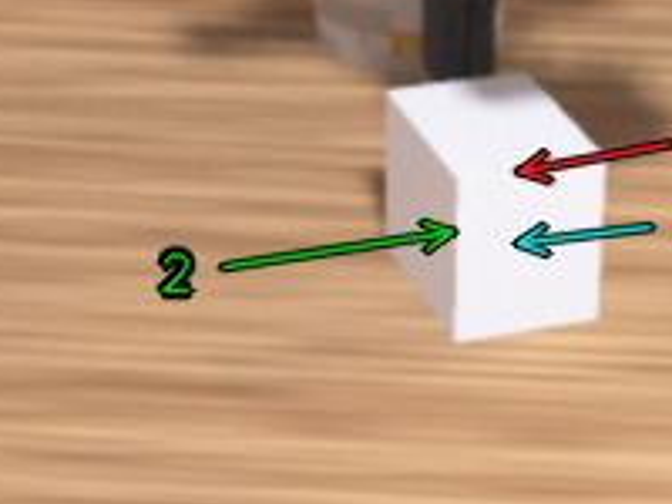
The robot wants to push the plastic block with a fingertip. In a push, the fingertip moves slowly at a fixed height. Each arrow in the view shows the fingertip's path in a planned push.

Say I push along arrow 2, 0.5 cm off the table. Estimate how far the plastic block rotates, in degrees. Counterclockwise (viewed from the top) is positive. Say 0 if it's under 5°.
-41
